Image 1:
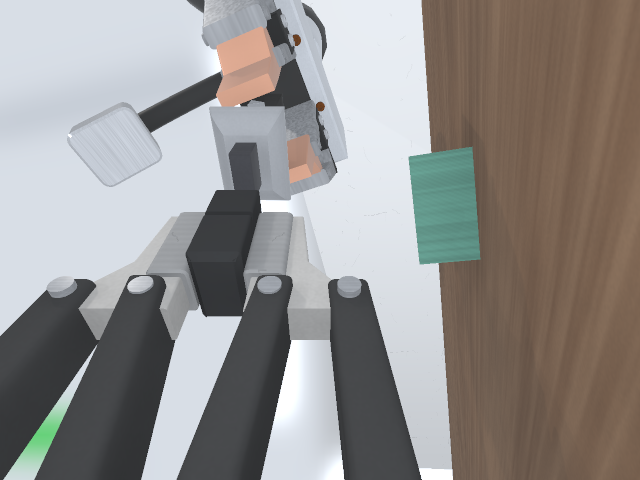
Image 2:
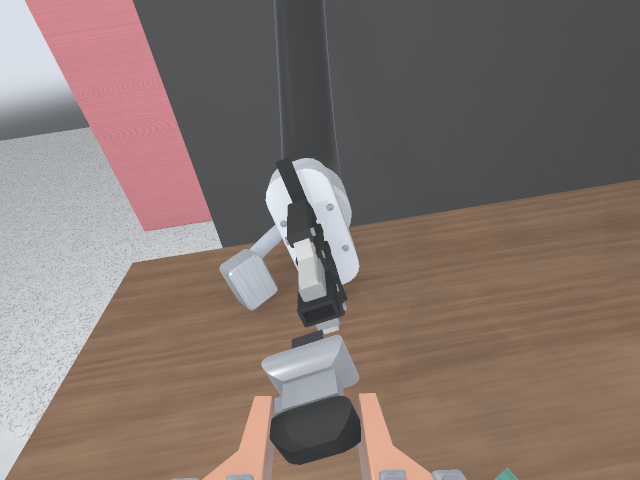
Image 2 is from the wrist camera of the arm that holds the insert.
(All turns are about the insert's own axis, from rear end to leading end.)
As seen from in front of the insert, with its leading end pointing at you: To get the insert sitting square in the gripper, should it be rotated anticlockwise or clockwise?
anticlockwise
